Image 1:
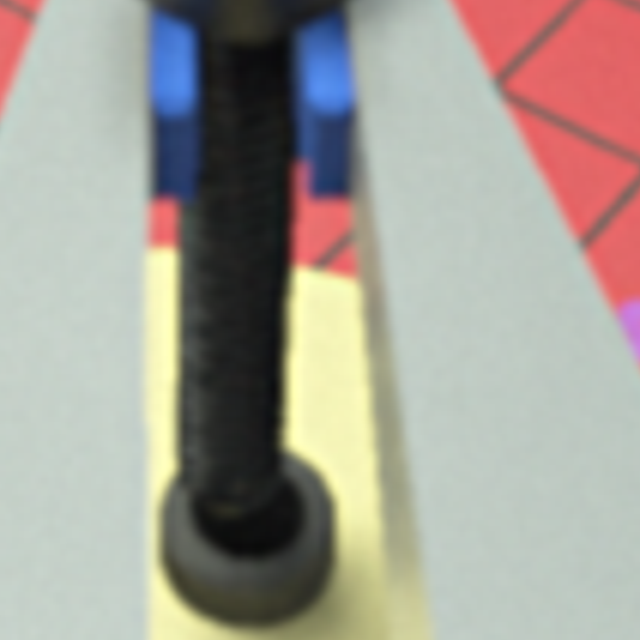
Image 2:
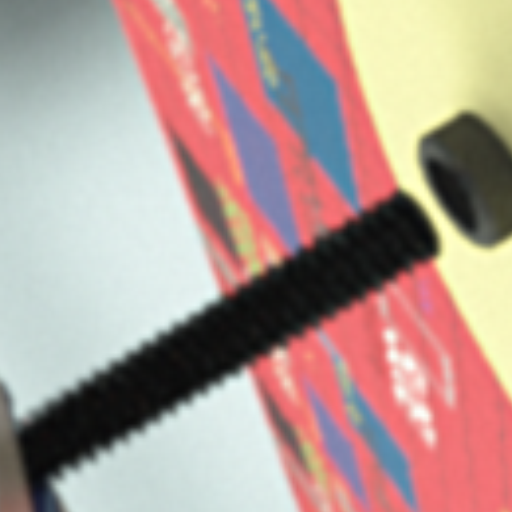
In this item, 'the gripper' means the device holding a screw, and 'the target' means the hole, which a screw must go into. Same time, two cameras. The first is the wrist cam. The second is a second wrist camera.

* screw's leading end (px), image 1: [229, 467]
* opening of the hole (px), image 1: [248, 509]
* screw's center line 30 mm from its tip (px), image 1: [240, 75]
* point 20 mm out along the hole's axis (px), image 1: [257, 265]
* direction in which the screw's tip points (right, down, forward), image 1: [0.00, 0.76, 0.64]
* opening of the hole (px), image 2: [451, 195]
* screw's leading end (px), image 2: [421, 221]
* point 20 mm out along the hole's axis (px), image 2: [207, 341]
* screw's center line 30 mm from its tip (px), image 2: [53, 440]
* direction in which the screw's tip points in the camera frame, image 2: [0.86, -0.50, 0.10]
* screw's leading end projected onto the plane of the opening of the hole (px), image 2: [450, 203]
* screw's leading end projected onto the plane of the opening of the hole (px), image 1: [228, 494]
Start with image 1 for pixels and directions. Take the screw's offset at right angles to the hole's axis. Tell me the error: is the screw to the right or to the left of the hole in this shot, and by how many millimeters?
To the left, 1.1 millimeters
